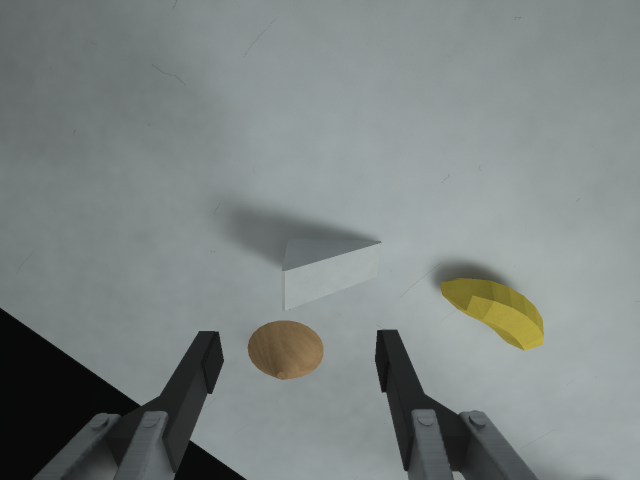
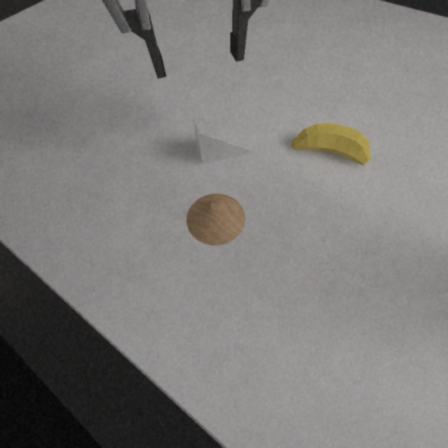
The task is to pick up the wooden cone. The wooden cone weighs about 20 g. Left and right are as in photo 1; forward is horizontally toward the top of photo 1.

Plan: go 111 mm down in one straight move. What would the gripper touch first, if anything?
The plastic wedge
